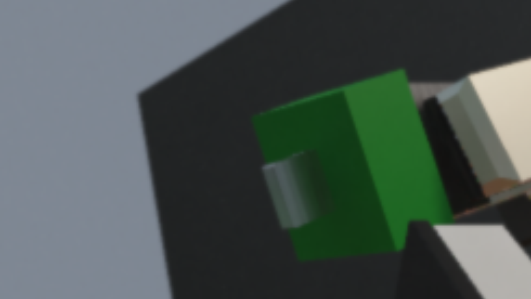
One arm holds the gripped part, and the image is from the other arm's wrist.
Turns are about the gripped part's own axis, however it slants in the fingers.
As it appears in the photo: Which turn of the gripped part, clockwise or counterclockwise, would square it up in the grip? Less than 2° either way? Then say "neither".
counterclockwise

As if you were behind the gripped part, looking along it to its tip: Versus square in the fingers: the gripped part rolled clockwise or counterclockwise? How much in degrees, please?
13° counterclockwise
